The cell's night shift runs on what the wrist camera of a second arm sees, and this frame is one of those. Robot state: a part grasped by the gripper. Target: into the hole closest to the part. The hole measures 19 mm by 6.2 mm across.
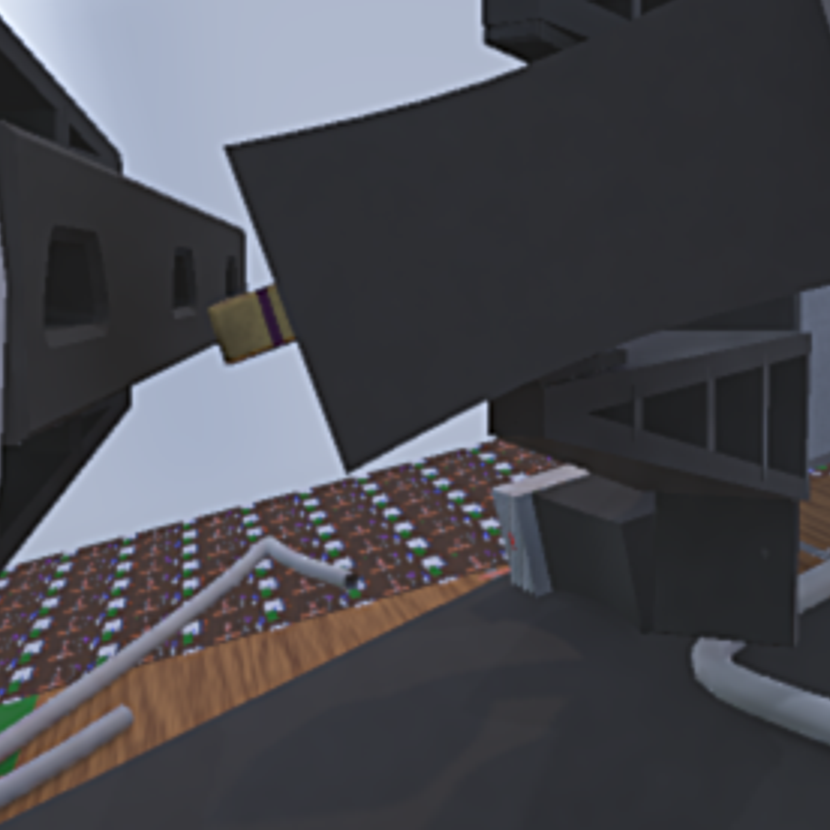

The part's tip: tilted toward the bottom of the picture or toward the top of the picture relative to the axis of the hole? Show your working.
Tip at [225, 333]
50 mm back along its center line: [776, 130]
If it were straight, that would be at [806, 320]
The difference has a component of 190.8 px toward the top of the picture
At about 11.72 px/mm, that's 190.8 / 11.72 = 16.3 mm
Its tail end leans asin(16.3 / 50) = 19° that way, so its tip points toward the bottom of the picture
Answer: Down
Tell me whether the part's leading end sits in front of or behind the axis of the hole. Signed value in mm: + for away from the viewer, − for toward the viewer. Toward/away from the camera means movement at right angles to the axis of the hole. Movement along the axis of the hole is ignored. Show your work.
Tip at [225, 333], hole at [79, 284]
Gap along the axis ≈ 8.7 mm
Pushed straight in, it lands at [122, 335]
Its miss has a component of 41.5 px away from the viewer
Scale that way ≈ 2.66 px/mm
Offset = 41.5 / 2.66 = 15.6 mm
Answer: 15.6
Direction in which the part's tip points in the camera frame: [-0.94, 0.35, -0.01]
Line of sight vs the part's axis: 84 degrees
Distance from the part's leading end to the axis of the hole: 16.1 mm
